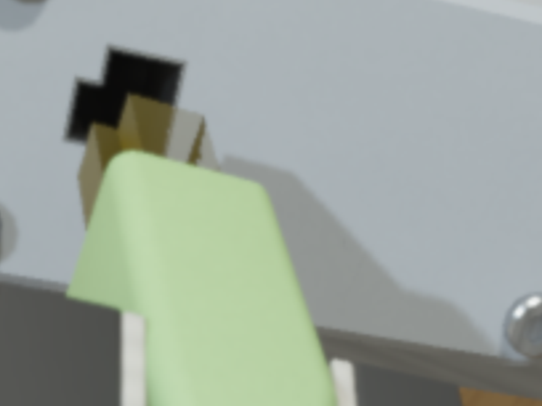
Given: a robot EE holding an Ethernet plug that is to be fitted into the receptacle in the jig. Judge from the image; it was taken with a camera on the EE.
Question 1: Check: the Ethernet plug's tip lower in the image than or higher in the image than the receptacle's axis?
lower
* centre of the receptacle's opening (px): (132, 121)
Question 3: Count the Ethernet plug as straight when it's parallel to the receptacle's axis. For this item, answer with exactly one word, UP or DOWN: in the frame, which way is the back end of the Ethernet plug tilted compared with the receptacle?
DOWN
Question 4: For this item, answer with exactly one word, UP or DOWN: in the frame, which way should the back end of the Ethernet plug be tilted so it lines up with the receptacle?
UP
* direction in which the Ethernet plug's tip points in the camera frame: [-0.15, -0.65, 0.75]
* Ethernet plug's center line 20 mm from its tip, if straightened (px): (188, 234)
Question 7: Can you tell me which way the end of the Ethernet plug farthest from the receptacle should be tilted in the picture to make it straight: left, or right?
Right
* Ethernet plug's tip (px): (145, 164)
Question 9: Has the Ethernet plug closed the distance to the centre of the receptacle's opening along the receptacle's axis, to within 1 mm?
no
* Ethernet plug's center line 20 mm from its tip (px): (173, 282)
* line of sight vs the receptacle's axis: 16°
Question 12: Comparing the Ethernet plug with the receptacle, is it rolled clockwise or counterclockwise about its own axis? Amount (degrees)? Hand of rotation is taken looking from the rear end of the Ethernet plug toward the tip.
3° clockwise
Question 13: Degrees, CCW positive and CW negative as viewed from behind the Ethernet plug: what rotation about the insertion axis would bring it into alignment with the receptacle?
3°
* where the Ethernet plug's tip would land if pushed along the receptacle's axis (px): (129, 137)
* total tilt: 12°
